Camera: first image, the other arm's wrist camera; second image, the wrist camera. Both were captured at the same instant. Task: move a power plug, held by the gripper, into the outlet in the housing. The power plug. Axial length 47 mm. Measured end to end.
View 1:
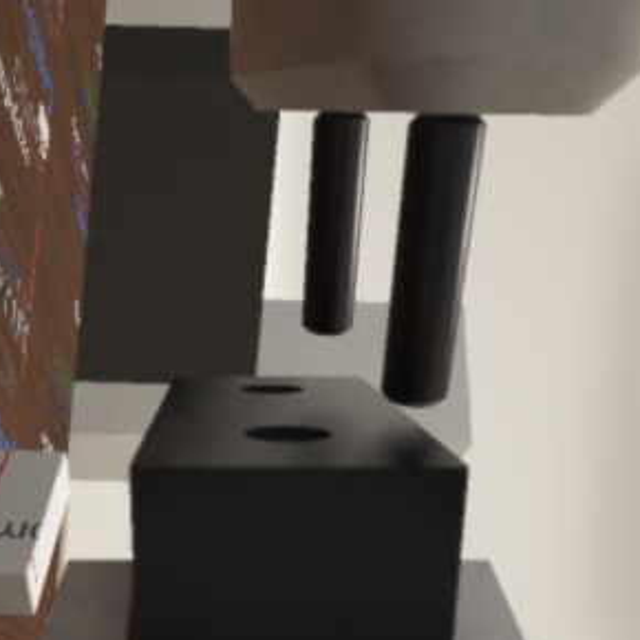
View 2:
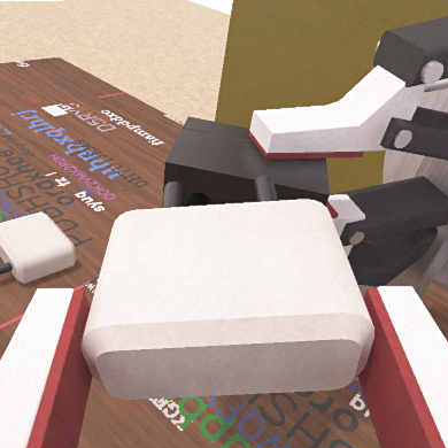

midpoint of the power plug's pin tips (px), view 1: [364, 360]
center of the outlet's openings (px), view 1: [278, 407]
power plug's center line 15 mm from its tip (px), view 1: [384, 144]
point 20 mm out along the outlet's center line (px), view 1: [284, 94]
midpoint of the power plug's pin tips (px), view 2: [218, 186]
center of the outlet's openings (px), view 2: [239, 211]
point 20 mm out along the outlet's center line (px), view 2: [229, 267]
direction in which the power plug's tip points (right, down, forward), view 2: [-0.01, -0.67, 0.74]
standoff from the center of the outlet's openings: 2.7 mm
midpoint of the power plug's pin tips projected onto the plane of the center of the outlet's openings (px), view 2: [220, 180]
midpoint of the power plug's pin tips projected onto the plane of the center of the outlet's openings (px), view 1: [362, 396]

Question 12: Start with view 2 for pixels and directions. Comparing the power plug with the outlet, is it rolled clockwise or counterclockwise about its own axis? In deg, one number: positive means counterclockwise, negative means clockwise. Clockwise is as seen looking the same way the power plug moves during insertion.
11.6

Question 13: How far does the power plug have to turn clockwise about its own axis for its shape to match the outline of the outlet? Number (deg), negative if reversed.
11.6

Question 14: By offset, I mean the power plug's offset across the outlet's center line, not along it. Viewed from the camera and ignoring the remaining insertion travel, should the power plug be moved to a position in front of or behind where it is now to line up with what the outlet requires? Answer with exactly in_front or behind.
behind

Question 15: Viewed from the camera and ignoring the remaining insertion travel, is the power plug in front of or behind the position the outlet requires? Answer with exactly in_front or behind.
in_front

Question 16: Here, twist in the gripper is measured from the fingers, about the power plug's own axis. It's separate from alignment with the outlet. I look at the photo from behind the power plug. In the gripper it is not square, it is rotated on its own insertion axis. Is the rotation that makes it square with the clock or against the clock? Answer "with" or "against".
with

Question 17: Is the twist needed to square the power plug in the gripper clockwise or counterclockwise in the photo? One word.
clockwise

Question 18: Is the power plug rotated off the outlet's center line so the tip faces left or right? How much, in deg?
9.5° left

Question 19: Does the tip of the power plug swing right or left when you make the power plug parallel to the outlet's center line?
right

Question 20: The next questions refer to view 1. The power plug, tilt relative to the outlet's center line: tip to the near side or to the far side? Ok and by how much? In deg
9.4° to the far side

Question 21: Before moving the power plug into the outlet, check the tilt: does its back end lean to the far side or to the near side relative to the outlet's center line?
near side

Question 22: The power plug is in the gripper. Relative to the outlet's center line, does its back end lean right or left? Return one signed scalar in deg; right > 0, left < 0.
1.9

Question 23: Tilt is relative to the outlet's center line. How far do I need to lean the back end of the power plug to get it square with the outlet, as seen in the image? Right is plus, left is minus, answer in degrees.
-1.9°

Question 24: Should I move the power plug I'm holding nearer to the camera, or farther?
I should move it nearer.

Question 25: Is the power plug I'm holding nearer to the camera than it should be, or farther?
It's farther than it should be.
